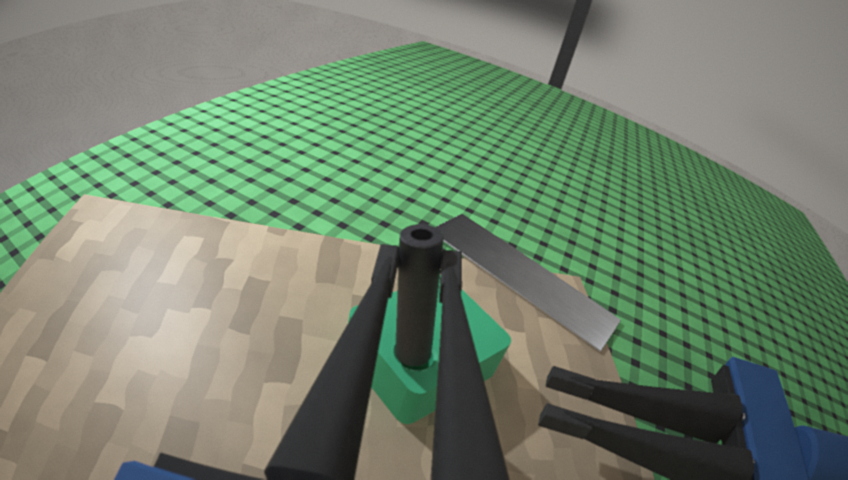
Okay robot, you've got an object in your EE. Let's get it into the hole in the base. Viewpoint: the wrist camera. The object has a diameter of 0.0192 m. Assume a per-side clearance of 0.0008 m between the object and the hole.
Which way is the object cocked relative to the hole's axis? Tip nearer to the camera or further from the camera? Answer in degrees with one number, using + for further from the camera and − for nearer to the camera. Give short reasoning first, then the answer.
If it were straight, the object would be seen about 41° from end-on
It's seen about 44° from end-on
Its top leans 44 - 41 = 3° further from the camera, so its tip points nearer to the camera
Final answer: -3
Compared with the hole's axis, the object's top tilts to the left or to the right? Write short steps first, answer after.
Tip at x=413, y=352
50 mm back along its center line: x=418, y=276
If it were straight, that would be at x=436, y=283
The difference has a component of 19.3 px to the left
At about 2.21 px/mm, that's 19.3 / 2.21 = 8.7 mm
Its top leans asin(8.7 / 50) = 10° that way, so its tip points to the right
Final answer: Left
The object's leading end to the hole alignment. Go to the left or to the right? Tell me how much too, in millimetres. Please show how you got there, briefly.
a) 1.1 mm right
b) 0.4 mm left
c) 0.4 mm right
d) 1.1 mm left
Tip at x=413, y=352, hole at x=415, y=353
Gap along the axis ≈ 4.8 mm
Pushed straight in, it lands at x=411, y=358
Its miss has a component of 2.1 px to the left
Scale that way ≈ 1.87 px/mm
Offset = 2.1 / 1.87 = 1.1 mm
Final answer: a
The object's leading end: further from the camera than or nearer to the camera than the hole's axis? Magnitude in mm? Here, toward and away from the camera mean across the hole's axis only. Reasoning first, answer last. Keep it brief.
Tip at x=413, y=352, hole at x=415, y=353
Gap along the axis ≈ 4.8 mm
Pushed straight in, it lands at x=411, y=358
Its miss has a component of 6.0 px nearer to the camera
Scale that way ≈ 1.42 px/mm
Offset = 6.0 / 1.42 = 4.2 mm
Final answer: 4.2 mm nearer
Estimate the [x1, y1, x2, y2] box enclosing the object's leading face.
[395, 339, 431, 366]
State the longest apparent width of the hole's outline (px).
39
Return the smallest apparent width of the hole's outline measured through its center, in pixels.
29
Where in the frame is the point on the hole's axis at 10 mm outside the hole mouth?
x=419, y=341
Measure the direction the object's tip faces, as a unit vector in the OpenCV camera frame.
[-0.06, 0.85, 0.53]
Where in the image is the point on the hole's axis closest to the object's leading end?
x=417, y=347
